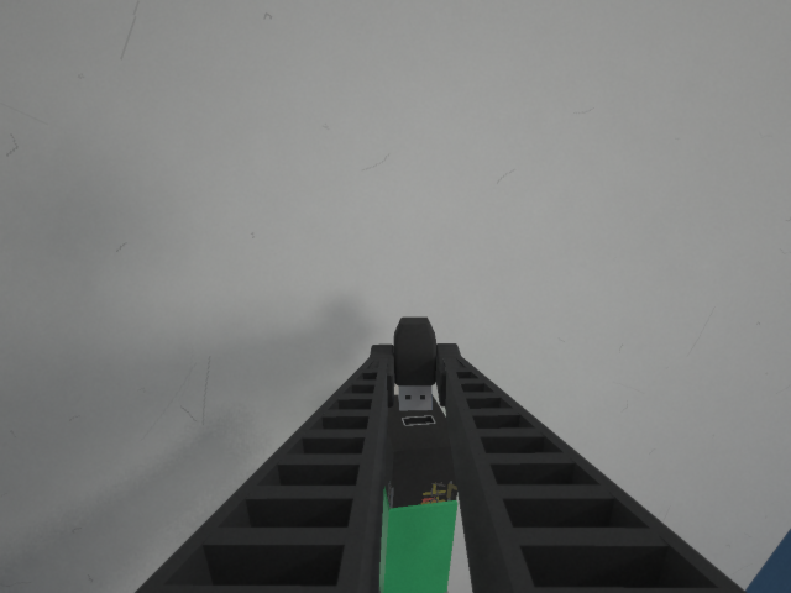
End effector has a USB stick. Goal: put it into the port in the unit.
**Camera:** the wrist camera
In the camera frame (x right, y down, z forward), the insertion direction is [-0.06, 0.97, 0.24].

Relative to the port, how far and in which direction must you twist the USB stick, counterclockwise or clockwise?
Twist it 13° counterclockwise.

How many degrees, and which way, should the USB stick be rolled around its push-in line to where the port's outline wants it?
13° counterclockwise.

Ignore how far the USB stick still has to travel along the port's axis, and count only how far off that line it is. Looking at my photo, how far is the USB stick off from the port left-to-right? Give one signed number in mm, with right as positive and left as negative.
-1.7 mm

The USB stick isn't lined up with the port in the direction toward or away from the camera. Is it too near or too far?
Too near

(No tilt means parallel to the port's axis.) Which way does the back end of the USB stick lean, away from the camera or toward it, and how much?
Toward the camera, 5 degrees.

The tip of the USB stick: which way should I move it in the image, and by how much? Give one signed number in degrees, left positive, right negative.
4°

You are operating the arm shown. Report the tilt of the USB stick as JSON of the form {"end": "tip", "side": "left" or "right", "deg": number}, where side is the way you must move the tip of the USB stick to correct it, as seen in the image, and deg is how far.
{"end": "tip", "side": "left", "deg": 4}
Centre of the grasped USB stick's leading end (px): (415, 407)
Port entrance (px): (418, 420)
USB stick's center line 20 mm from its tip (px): (414, 359)
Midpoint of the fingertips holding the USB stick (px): (414, 358)
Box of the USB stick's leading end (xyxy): [399, 403, 431, 411]
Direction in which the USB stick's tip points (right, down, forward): [0.02, 0.95, 0.31]
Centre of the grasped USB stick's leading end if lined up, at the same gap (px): (420, 393)
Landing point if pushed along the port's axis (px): (412, 435)
